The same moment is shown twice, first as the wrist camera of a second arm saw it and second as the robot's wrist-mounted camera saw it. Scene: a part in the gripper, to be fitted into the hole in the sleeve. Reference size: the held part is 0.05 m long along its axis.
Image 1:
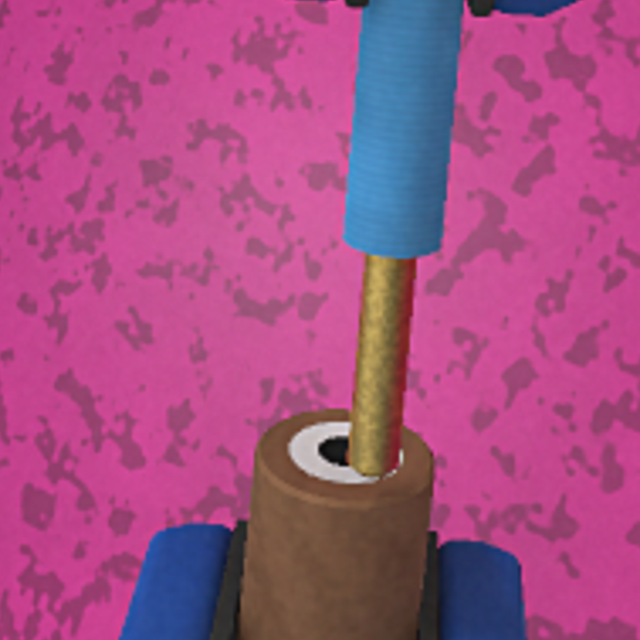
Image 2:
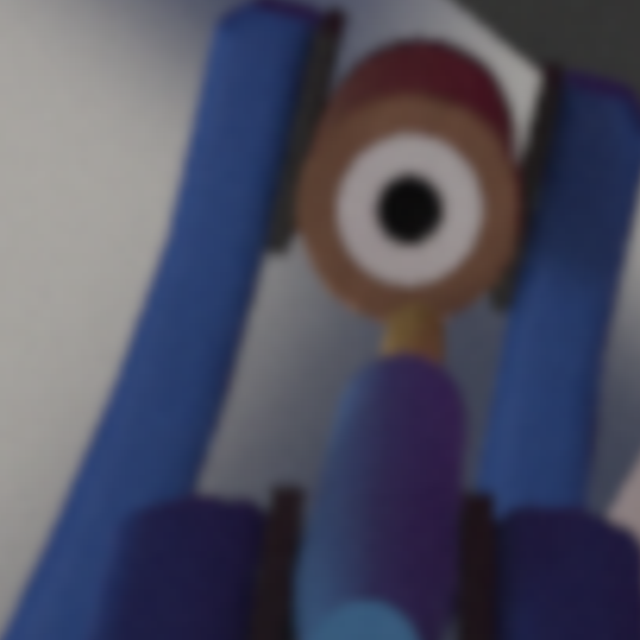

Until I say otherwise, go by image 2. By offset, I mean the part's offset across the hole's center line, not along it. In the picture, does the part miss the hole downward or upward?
It misses downward in the picture.
